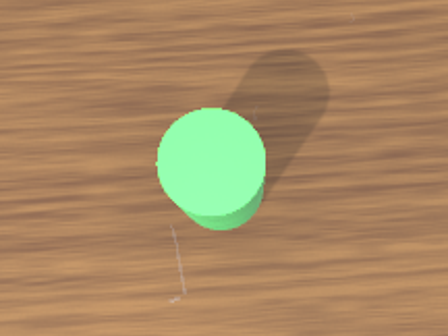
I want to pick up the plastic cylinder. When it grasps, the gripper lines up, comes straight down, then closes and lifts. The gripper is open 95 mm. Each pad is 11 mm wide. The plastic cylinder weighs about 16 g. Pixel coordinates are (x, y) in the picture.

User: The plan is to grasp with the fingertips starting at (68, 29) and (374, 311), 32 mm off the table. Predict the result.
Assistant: It's held firmly, and lifts cleanly.
